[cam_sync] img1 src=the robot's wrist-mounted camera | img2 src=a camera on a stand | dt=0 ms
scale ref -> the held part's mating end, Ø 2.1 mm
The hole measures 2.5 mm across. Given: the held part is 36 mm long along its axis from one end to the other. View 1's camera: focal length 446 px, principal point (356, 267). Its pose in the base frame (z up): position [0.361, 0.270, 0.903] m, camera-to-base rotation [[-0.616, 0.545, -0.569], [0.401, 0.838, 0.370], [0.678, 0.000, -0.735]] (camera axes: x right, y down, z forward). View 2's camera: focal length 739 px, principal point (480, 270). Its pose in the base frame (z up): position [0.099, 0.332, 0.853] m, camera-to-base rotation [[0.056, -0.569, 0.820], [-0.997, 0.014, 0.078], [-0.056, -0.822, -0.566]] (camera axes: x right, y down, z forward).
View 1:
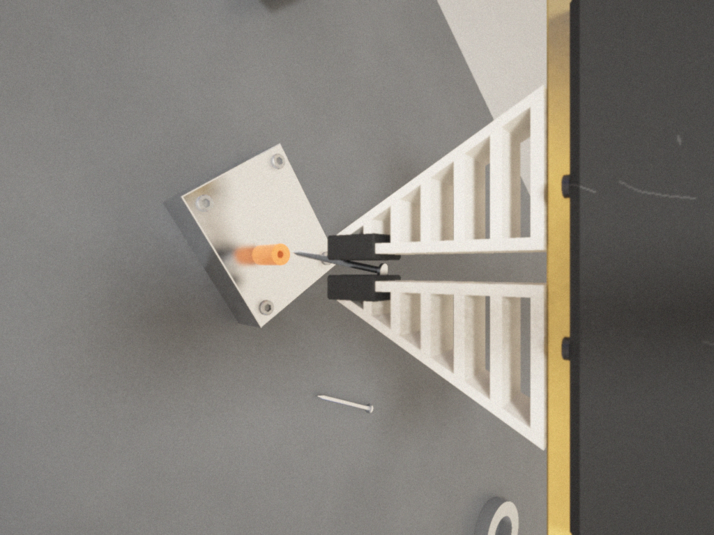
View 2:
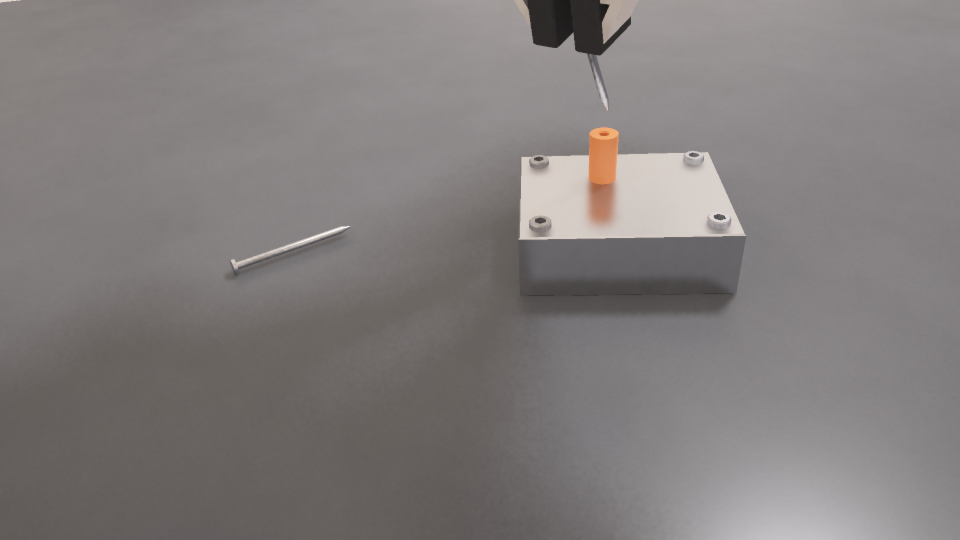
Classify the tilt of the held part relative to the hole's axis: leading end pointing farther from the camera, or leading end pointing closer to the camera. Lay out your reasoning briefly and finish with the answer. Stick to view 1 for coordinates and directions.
Leading end at (291, 251)
30 mm back along its center line: (365, 267)
If it were straight, that would be at (350, 249)
The difference has a component of 18.3 px farther from the camera
At about 2.44 px/mm, that's 18.3 / 2.44 = 7.5 mm
Its tail end leans asin(7.5 / 30) = 14° that way, so its leading end points closer to the camera
Final answer: closer

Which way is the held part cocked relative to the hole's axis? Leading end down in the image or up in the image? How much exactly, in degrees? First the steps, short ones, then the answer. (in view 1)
Leading end at (291, 251)
30 mm back along its center line: (365, 267)
If it were straight, that would be at (350, 249)
The difference has a component of 19.4 px down in the image
At about 3.32 px/mm, that's 19.4 / 3.32 = 5.8 mm
Its tail end leans asin(5.8 / 30) = 11° that way, so its leading end points up in the image
Final answer: 11° up
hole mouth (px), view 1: (281, 254)
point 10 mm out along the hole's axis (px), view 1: (297, 253)
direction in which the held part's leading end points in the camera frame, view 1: [-0.84, -0.18, 0.52]
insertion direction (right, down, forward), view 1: [-0.68, 0.00, 0.73]
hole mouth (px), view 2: (604, 133)
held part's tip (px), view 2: (607, 110)
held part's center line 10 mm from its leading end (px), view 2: (598, 77)
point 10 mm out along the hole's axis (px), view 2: (605, 98)
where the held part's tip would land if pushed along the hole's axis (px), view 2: (606, 134)
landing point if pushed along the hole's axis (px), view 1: (280, 252)

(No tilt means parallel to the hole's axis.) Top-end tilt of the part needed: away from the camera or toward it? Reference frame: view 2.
The top end needs tilting 9° away from the camera.

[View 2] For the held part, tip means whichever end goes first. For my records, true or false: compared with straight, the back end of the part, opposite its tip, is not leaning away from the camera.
True
